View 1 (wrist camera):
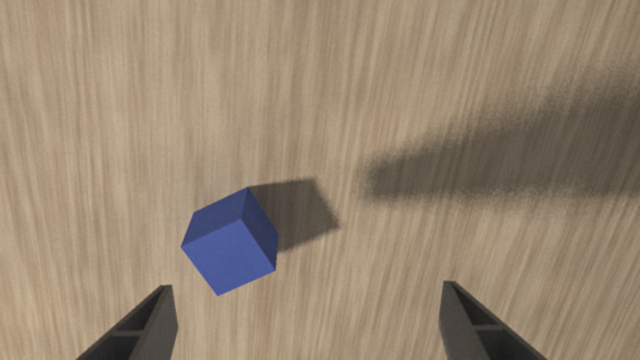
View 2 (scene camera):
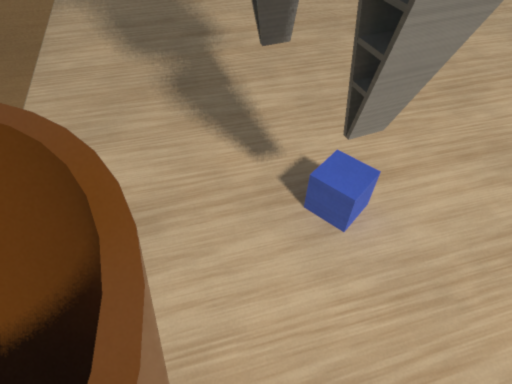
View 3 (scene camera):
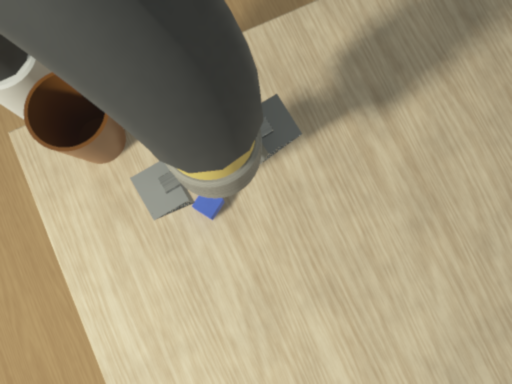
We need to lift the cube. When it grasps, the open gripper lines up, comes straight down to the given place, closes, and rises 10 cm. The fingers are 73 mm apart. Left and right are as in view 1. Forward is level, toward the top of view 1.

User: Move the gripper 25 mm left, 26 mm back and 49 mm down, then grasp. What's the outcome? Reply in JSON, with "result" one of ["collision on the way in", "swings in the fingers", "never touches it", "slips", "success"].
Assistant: {"result": "slips"}

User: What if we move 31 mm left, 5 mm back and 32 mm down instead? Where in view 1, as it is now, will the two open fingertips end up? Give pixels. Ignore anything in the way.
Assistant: [103, 256] and [324, 253]

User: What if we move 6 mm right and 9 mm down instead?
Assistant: [202, 285] and [453, 282]

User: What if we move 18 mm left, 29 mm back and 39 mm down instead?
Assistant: [159, 299] and [359, 296]

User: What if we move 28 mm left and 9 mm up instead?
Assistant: [59, 330] and [342, 326]

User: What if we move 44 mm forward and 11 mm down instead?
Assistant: [164, 140] and [447, 138]

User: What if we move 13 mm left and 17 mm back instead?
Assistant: [138, 353] and [391, 349]
